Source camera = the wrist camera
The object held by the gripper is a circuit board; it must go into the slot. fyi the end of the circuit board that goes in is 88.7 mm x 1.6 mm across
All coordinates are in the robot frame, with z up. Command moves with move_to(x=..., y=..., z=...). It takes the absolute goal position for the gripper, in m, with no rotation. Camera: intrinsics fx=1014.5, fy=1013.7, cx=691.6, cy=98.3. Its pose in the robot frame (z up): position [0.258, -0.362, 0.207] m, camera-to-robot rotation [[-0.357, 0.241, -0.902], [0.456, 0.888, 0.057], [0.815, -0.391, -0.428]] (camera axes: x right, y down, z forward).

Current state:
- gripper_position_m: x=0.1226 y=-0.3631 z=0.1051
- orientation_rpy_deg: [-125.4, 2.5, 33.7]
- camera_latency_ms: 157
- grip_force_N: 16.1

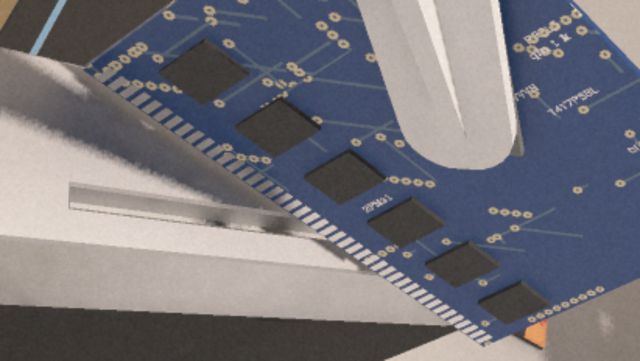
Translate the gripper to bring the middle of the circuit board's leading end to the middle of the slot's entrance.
move_to(x=0.1182, y=-0.3606, z=0.1038)
